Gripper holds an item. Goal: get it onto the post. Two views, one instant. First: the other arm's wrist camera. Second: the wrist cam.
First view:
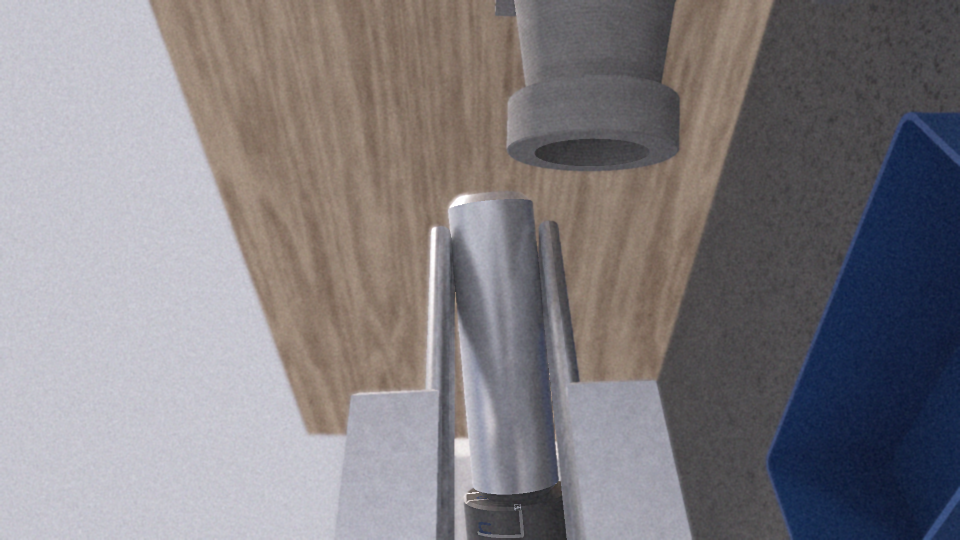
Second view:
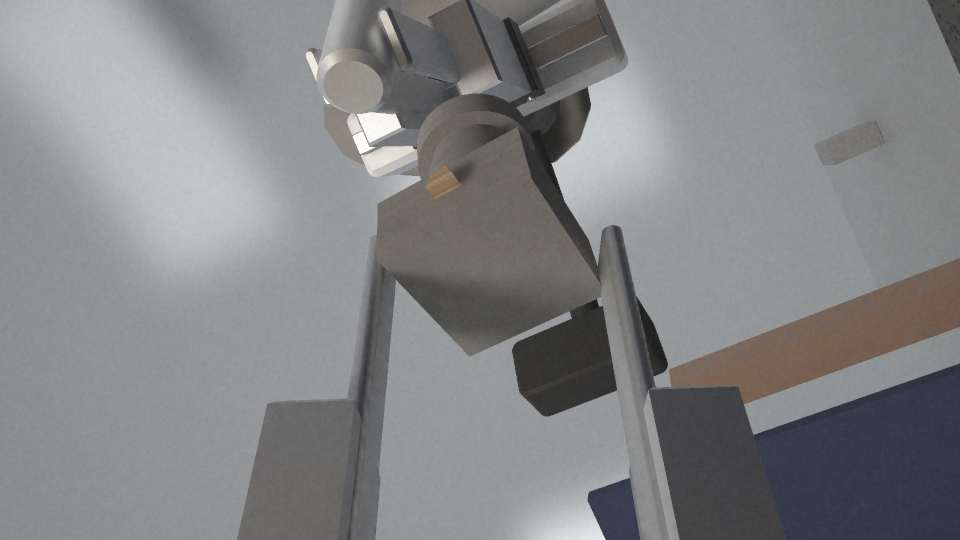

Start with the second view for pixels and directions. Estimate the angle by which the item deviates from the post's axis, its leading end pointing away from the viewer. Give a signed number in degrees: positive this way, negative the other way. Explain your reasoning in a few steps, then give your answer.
Leading end at [474, 144]
50 mm back along its center line: [496, 275]
If it were straight, that would be at [476, 290]
The difference has a component of 15.8 px toward the viewer
At about 3.21 px/mm, that's 15.8 / 3.21 = 4.9 mm
Its back end leans asin(4.9 / 50) = 6° that way, so its leading end points away from the viewer
=> 6
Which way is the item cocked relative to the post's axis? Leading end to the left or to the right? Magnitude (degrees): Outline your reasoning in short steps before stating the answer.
Leading end at [474, 144]
50 mm back along its center line: [496, 275]
If it were straight, that would be at [476, 290]
The difference has a component of 17.5 px to the right
At about 4.74 px/mm, that's 17.5 / 4.74 = 3.7 mm
Its back end leans asin(3.7 / 50) = 4° that way, so its leading end points to the left
=> left, 4 degrees
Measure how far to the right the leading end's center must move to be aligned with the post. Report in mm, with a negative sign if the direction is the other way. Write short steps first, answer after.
Leading end at [474, 144], post at [353, 87]
Gap along the axis ≈ 1.9 mm
Pushed straight on, it lands at [474, 140]
Its miss has a component of 124.4 px to the right
Scale that way ≈ 3.98 px/mm
Offset = 124.4 / 3.98 = 31.3 mm
=> -31.3
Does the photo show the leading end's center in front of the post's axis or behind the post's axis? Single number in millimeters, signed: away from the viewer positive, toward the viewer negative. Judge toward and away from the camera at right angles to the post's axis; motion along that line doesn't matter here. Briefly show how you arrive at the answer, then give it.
The second view: leading end at [474, 144], post at [353, 87]
The first view: leading end at [591, 153], post at [489, 196]
Let g be the gap along the axis, d the offset away from the second view's camera, and s the offset to the right in the second view
s ≈ 31.3 mm
In the second view it looks 7.0 mm out along the axis: 0.56 g + 0.82 d - 0.13 s = 7.0
In the first view it looks 5.9 mm out along the axis: 0.99 g + 0.11 d + 0.08 s = 5.9
Solving: g = 2.1 mm, d = 12.1 mm
=> 12.1
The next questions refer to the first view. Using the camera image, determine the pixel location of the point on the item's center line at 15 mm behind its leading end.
[592, 69]
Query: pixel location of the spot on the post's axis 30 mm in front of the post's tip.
[477, 60]
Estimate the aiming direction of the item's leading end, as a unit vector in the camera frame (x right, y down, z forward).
[-0.03, 1.00, -0.07]
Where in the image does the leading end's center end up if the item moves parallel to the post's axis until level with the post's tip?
[592, 164]
